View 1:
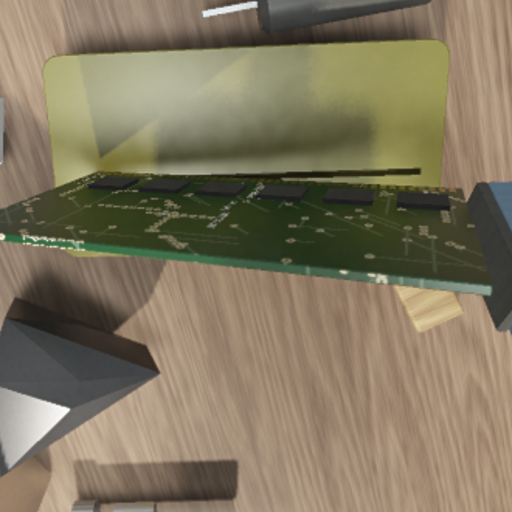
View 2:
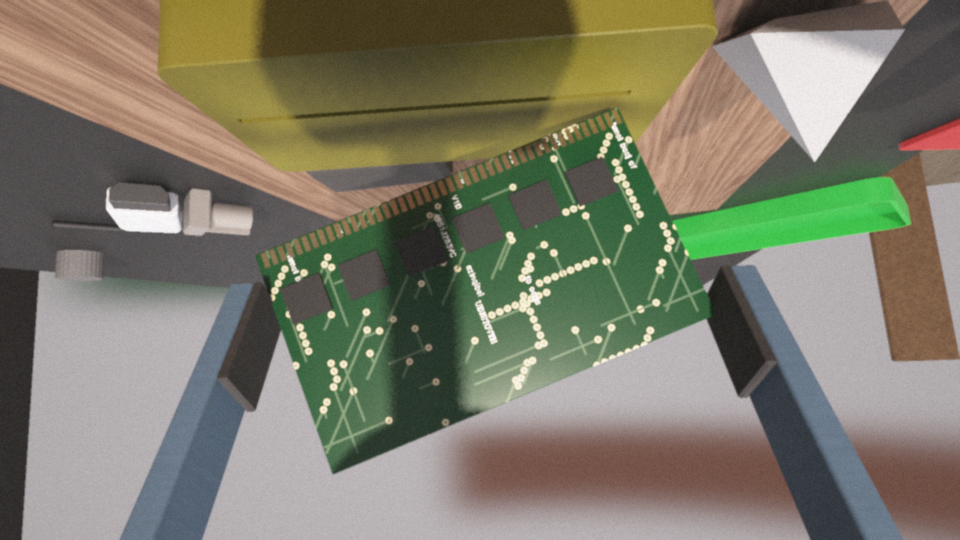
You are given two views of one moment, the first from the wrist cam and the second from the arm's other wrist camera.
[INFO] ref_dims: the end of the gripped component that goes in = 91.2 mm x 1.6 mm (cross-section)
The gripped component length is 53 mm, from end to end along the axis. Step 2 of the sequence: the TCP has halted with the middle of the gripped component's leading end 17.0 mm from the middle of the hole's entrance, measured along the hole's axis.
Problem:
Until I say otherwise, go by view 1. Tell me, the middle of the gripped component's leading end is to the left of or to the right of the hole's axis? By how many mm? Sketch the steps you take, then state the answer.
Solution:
Leading end at [257, 181], hole at [253, 176]
Gap along the axis ≈ 17.0 mm
Pushed straight in, it lands at [253, 166]
Its miss has a component of 0.5 px left
Scale that way ≈ 3.6 px/mm
Offset = 0.5 / 3.6 = 0.1 mm
Answer: left, 0.1 mm

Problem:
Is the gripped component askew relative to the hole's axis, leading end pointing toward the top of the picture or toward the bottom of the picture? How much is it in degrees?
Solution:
0 degrees

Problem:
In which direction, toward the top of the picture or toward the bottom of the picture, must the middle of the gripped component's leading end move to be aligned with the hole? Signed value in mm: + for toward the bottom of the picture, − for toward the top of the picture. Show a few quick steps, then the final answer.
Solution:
Leading end at [257, 181], hole at [253, 176]
Gap along the axis ≈ 17.0 mm
Pushed straight in, it lands at [253, 166]
Its miss has a component of 9.8 px toward the top of the picture
Scale that way ≈ 3.48 px/mm
Offset = 9.8 / 3.48 = 2.8 mm
Answer: 2.8

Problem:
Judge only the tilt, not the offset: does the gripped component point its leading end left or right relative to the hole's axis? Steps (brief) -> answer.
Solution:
Leading end at [257, 181]
50 mm back along its center line: [175, 250]
If it were straight, that would be at [276, 258]
The difference has a component of 101.0 px left
At about 6.23 px/mm, that's 101.0 / 6.23 = 16.2 mm
Its rear end leans asin(16.2 / 50) = 19° that way, so its leading end points right
Answer: right

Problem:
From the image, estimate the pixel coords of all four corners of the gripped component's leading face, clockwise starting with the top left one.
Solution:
[105, 171], [450, 187], [449, 194], [105, 176]

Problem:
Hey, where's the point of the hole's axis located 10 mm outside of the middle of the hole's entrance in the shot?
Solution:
[255, 185]

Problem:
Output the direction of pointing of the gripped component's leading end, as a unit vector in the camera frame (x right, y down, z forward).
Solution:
[0.37, -0.24, 0.90]

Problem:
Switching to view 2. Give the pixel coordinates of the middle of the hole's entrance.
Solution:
[432, 107]

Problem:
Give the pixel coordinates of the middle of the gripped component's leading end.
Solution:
[437, 181]

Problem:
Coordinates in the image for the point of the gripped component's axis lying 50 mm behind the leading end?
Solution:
[521, 383]

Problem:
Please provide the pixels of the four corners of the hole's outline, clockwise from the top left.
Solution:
[245, 118], [622, 91], [620, 95], [249, 122]

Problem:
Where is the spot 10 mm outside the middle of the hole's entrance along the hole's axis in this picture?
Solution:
[434, 148]

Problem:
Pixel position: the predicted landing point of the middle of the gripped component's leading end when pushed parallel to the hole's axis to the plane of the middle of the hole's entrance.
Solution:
[434, 112]

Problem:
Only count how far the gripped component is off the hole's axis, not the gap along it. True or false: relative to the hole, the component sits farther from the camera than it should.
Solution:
True

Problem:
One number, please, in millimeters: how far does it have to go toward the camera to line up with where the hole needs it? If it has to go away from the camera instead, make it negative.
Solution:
+2.8 mm
